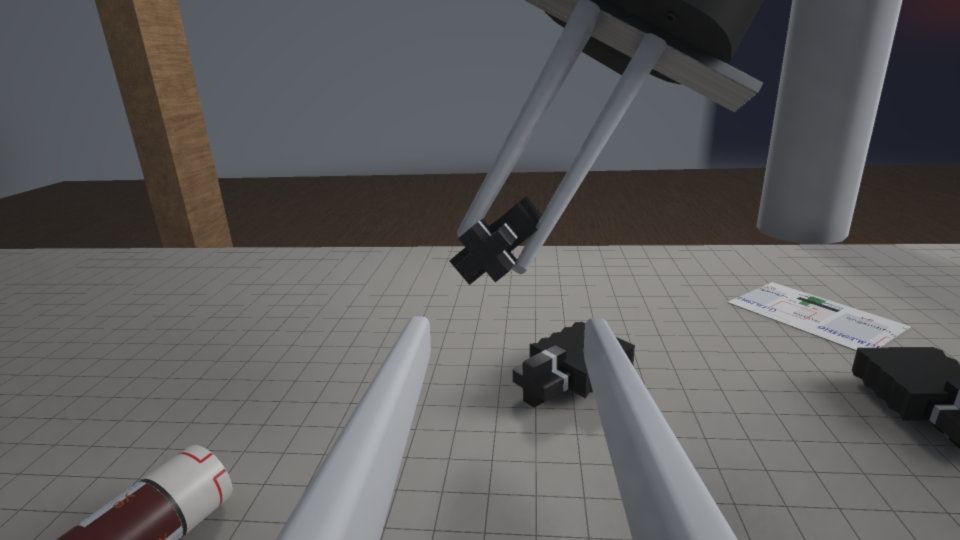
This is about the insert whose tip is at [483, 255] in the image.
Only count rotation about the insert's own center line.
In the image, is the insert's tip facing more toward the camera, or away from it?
Toward
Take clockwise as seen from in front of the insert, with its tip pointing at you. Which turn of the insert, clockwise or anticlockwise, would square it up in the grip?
Anticlockwise
